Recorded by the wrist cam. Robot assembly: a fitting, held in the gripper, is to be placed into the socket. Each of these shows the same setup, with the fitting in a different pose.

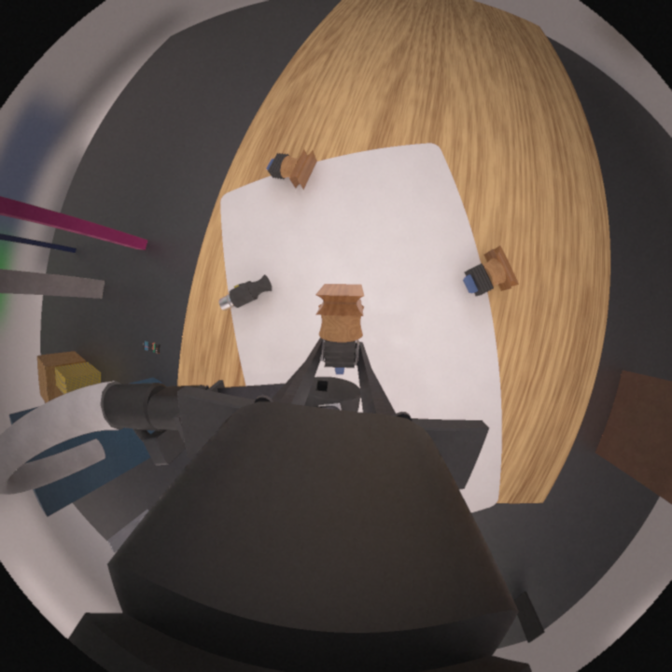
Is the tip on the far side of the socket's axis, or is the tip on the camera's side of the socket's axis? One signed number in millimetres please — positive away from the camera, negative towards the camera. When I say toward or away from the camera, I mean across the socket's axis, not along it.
-8
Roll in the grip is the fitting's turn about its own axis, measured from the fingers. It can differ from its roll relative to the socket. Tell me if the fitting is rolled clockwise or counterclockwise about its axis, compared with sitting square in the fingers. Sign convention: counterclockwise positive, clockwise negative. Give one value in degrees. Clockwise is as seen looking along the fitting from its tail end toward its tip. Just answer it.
0

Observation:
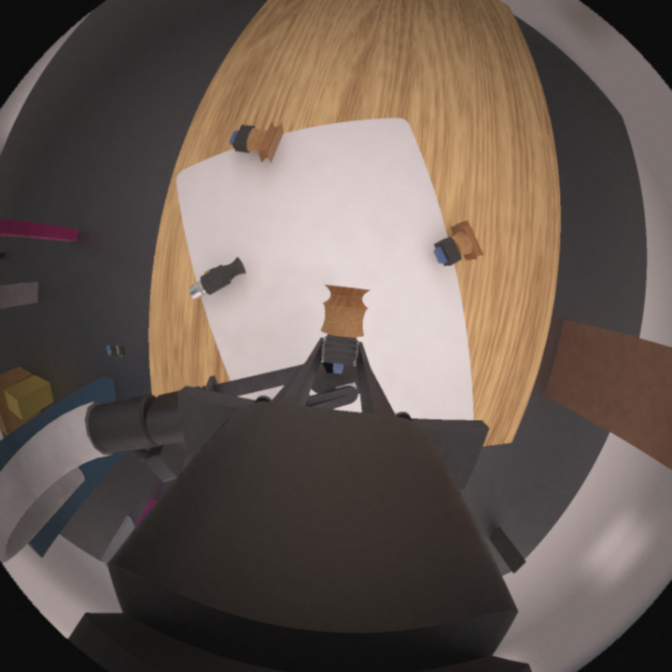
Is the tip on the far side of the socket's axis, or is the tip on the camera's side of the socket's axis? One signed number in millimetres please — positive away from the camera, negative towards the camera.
-22
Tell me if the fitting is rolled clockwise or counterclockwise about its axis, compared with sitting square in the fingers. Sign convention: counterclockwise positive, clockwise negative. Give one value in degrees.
0

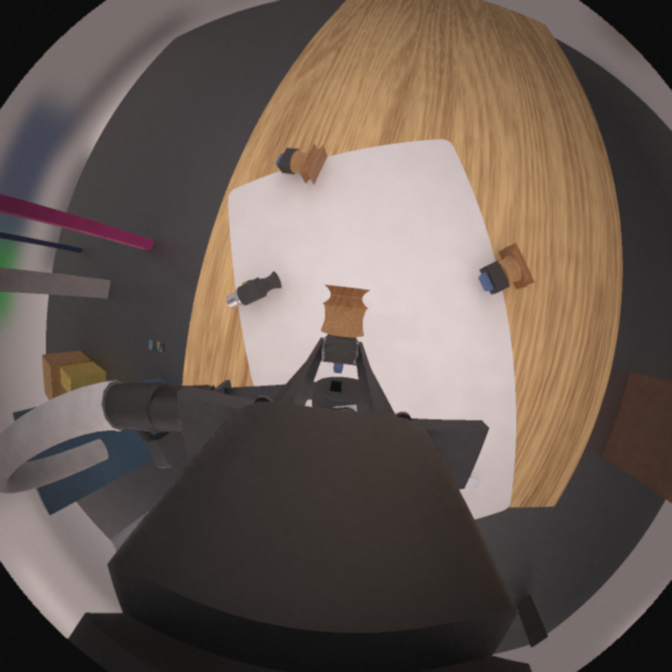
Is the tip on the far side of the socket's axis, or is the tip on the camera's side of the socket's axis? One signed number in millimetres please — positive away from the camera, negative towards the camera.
0
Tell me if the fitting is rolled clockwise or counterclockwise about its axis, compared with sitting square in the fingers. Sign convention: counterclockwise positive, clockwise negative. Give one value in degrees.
0
